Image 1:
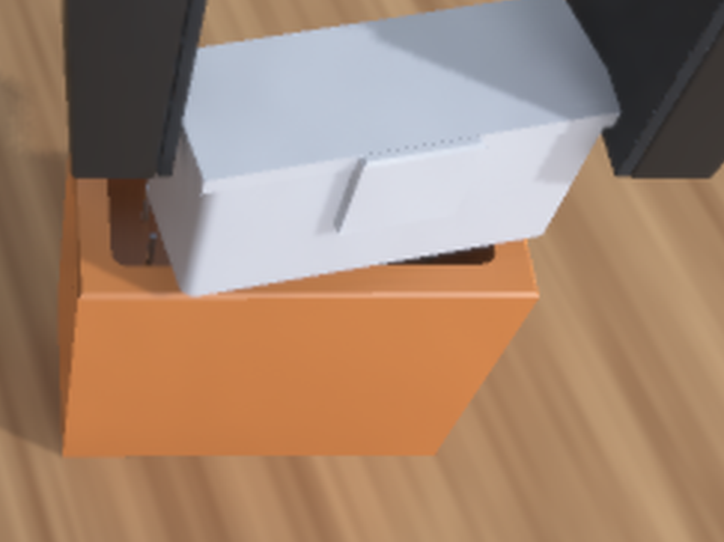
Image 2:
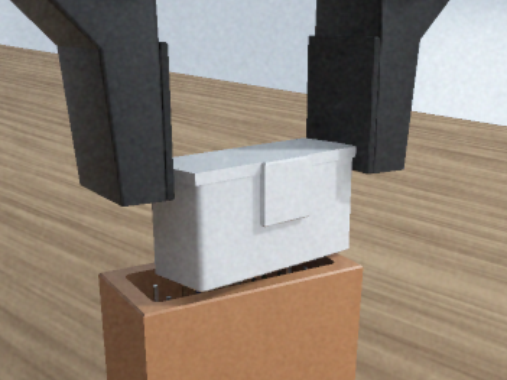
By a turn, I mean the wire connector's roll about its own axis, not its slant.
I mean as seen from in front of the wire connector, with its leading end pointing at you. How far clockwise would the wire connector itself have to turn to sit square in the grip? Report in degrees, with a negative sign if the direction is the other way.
-11.4

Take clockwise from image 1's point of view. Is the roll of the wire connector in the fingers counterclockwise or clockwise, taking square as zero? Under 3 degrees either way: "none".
counterclockwise
